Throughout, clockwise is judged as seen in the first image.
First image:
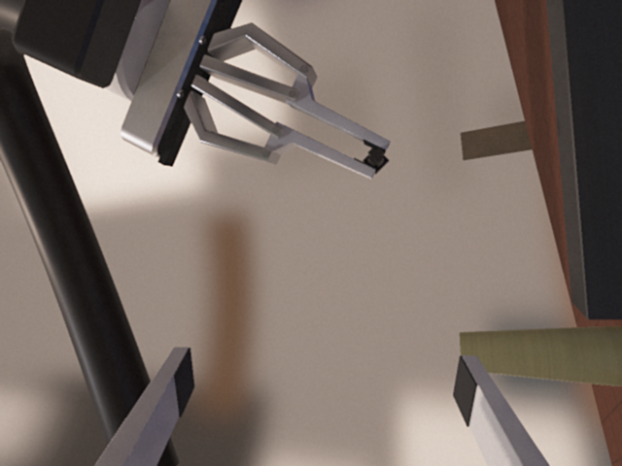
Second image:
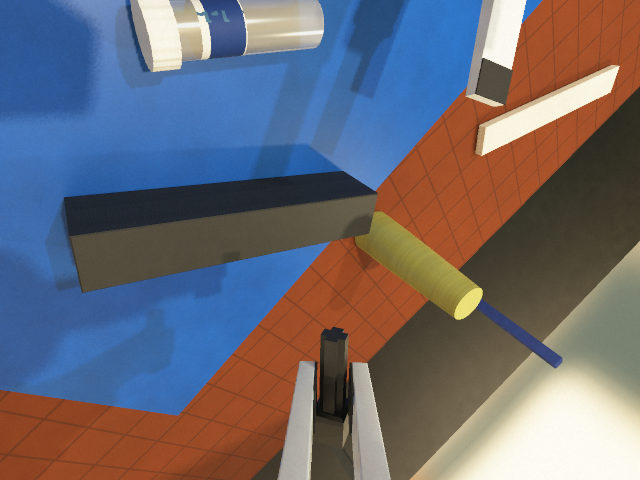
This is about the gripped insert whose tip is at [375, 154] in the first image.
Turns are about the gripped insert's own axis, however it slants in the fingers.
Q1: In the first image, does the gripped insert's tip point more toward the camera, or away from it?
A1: toward
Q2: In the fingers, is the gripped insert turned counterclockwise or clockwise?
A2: clockwise
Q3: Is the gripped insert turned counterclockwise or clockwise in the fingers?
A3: clockwise
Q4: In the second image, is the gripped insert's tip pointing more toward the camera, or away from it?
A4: toward
